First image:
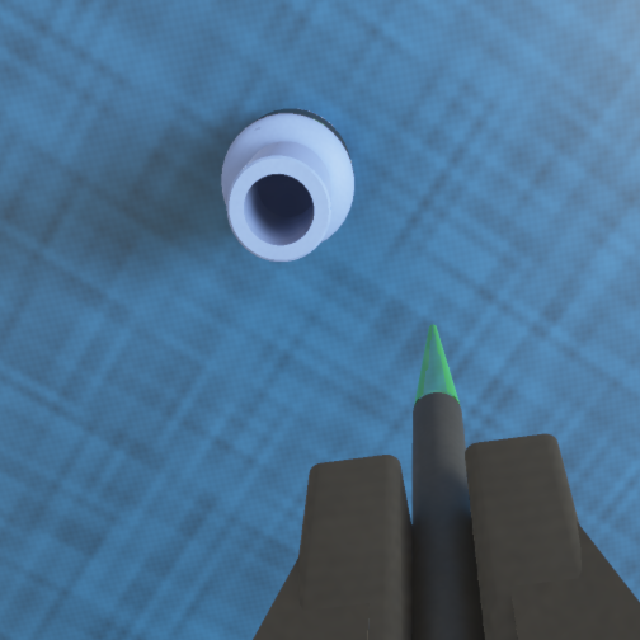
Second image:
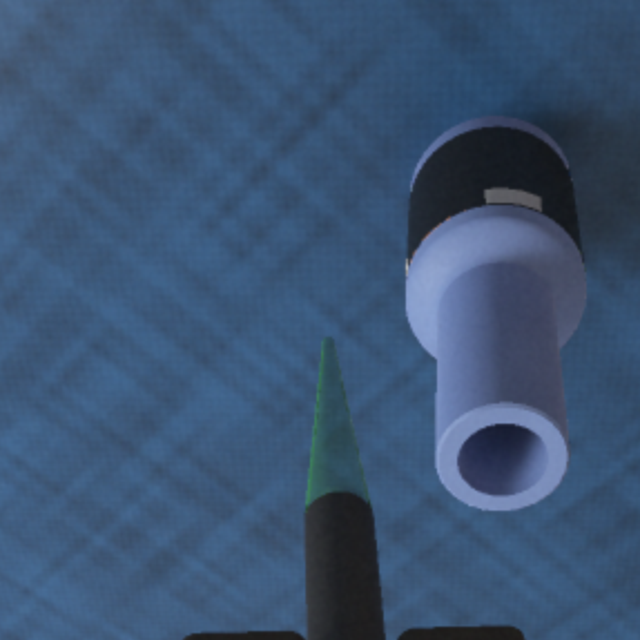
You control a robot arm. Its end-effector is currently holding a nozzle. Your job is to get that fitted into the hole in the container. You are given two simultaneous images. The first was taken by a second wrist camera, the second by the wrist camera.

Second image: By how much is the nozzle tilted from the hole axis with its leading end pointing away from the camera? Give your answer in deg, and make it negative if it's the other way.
4
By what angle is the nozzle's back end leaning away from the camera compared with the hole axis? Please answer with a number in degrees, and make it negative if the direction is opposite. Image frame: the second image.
-4
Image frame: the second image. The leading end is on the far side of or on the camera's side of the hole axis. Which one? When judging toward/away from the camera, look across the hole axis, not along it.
camera's side
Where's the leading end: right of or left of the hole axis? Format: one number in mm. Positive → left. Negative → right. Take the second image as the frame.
21.0
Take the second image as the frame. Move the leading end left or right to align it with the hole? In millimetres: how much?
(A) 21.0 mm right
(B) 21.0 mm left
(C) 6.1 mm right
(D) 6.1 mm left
A
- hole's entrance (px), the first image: (279, 210)
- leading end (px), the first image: (432, 328)
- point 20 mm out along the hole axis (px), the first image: (272, 228)
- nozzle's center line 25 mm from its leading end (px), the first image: (435, 386)
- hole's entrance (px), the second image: (502, 460)
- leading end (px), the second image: (328, 341)
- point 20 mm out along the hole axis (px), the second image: (507, 565)
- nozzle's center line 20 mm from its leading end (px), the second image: (334, 436)
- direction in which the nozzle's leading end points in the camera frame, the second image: [-0.01, -0.65, 0.76]
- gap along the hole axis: 7.8 mm
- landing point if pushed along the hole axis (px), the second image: (332, 305)
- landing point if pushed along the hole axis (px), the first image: (428, 317)
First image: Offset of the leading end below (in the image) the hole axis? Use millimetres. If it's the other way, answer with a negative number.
18.0
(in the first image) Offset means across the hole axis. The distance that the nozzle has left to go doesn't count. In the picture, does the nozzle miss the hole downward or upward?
It misses downward in the picture.
